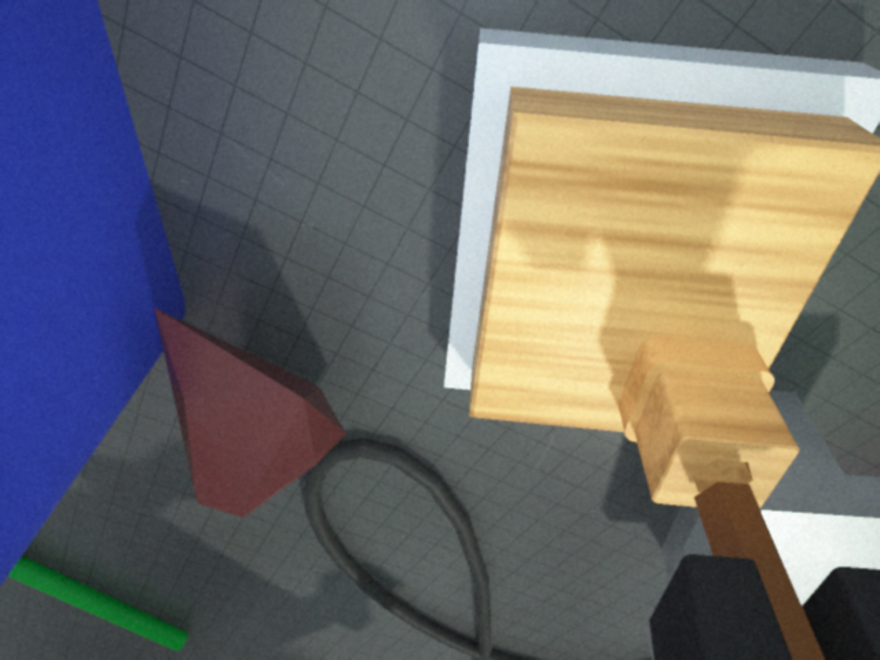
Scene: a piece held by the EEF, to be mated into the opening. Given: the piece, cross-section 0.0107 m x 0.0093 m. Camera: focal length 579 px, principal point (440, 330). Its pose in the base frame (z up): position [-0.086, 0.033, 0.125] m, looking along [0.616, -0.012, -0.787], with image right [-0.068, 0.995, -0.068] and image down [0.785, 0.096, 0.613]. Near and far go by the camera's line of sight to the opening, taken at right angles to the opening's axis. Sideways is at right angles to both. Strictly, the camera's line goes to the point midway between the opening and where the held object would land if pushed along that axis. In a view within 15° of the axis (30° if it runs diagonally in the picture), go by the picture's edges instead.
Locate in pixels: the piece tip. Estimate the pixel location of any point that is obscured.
(724, 499)

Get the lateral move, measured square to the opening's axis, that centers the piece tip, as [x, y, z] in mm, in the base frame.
[-0.5, 0.9, 0.0]

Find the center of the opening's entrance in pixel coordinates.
(722, 477)

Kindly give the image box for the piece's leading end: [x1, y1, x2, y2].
[694, 482, 754, 515]

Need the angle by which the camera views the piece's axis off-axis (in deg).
56°

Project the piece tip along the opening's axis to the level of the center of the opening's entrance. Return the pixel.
(716, 479)

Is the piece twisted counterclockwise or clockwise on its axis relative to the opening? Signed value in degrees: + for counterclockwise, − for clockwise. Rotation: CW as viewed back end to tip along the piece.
2

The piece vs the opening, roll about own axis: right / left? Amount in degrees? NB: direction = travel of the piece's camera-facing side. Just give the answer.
left, 2°

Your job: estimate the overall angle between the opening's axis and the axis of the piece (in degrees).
0°
